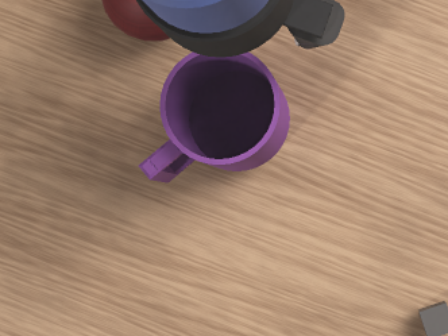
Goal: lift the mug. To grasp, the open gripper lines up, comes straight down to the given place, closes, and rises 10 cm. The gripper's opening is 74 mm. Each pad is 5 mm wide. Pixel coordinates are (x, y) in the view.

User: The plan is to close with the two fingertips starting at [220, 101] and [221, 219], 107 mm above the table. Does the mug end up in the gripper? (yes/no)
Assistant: no
